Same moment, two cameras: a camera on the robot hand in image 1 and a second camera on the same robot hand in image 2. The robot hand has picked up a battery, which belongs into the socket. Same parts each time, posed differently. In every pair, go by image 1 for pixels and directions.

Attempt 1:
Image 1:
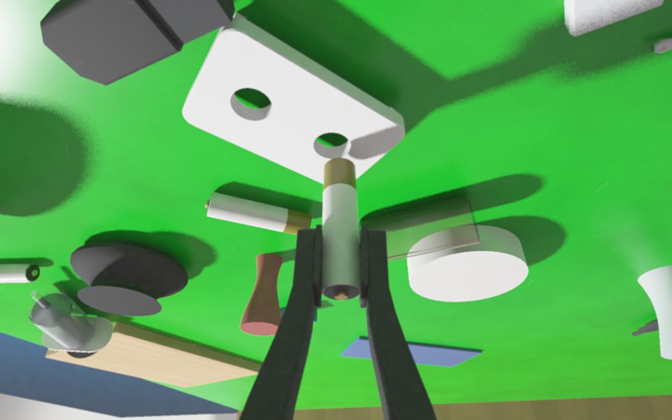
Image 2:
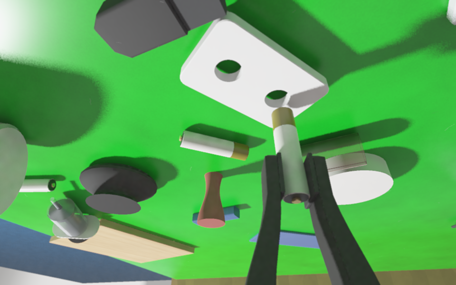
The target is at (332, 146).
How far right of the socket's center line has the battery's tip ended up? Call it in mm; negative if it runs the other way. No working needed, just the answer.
3

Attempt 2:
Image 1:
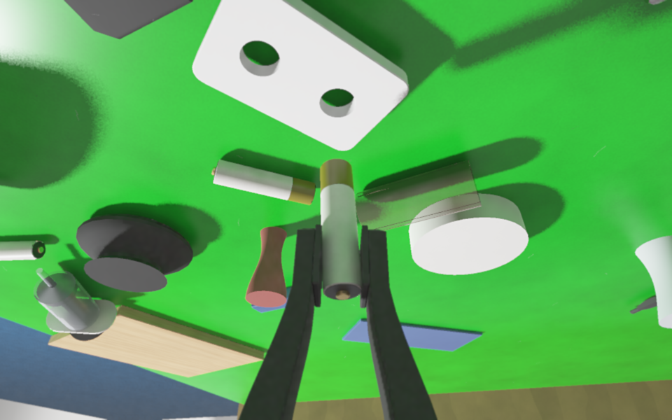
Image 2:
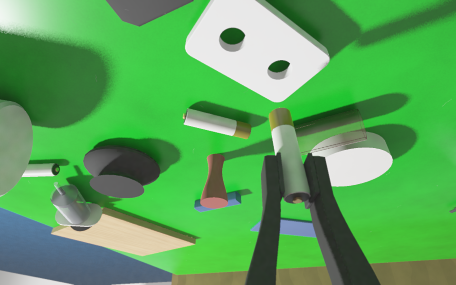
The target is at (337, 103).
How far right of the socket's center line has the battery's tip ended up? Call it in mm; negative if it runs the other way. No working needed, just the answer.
0

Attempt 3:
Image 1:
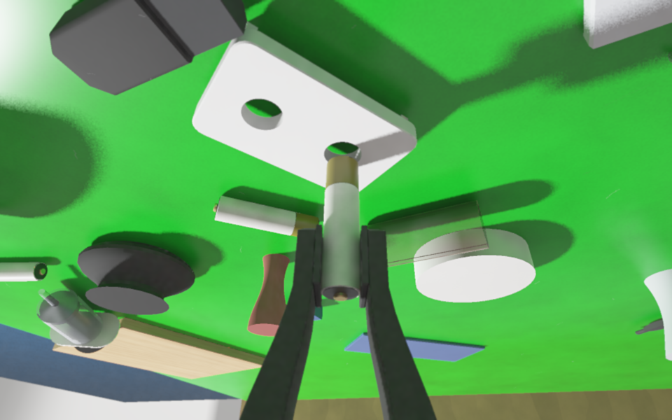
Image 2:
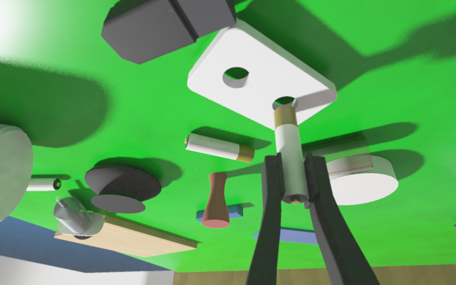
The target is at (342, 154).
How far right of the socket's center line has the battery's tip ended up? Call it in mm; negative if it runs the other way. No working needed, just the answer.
0

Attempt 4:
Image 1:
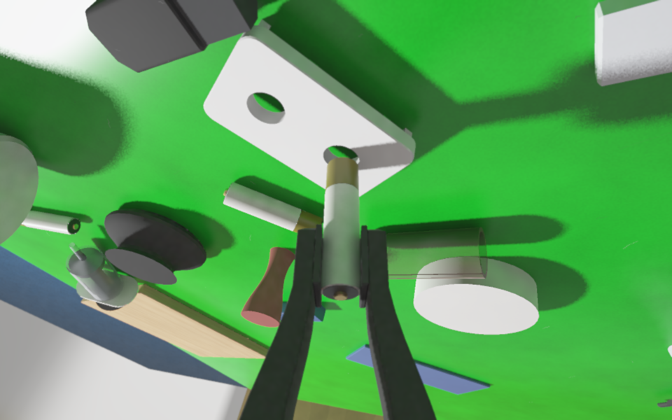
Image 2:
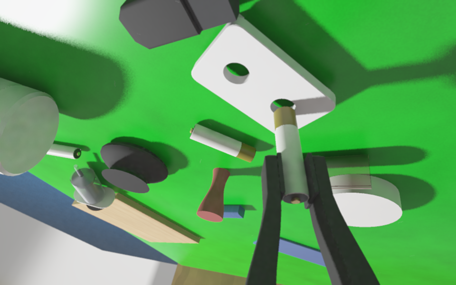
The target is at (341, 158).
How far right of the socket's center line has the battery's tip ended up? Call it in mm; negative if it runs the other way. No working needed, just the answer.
1
